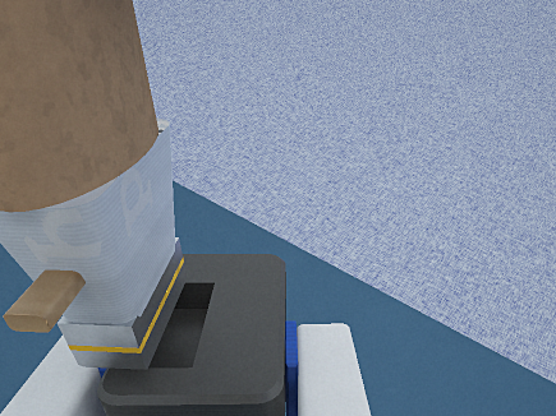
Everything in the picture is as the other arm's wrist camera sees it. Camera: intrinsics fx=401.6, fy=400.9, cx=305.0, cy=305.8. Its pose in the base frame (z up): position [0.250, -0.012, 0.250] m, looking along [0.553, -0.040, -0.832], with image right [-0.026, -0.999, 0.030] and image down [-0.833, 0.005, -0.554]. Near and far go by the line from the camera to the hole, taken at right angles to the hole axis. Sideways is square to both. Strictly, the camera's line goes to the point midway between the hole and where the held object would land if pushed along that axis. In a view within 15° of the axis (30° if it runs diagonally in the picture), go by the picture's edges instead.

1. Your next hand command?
Tilt the grasped piece's back end 3° farther from the camera, pivoting on its leading end. Roll it 4° counterclockwise, as seen from its back end. Move the grasped piece 0.0058 m right. Then push it straight in.
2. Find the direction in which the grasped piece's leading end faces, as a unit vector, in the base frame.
[-0.27, 0.00, -0.96]
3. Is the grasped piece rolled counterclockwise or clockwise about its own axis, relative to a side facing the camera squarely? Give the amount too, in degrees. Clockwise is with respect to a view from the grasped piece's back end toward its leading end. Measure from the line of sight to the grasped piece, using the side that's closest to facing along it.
Clockwise, 30°
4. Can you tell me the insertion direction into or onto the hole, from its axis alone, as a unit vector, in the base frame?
[-0.32, 0.00, -0.95]
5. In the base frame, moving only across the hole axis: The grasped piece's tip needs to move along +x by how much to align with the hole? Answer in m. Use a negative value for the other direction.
+0.0019
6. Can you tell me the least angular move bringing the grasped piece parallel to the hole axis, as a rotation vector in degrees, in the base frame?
[0, 3, 0]
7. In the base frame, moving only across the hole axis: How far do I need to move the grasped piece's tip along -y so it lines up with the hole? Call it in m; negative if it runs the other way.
+0.0055
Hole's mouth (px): [175, 319]
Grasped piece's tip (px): [141, 319]
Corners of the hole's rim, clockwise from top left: [163, 282], [214, 282], [192, 367], [124, 368]
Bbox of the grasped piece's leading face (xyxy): [84, 279, 185, 369]
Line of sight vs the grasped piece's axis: 51°
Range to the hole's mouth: 8.0 cm
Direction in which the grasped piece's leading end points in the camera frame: [-0.03, 0.76, 0.65]
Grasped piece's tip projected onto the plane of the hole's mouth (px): [143, 326]
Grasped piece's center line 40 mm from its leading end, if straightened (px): [65, 65]
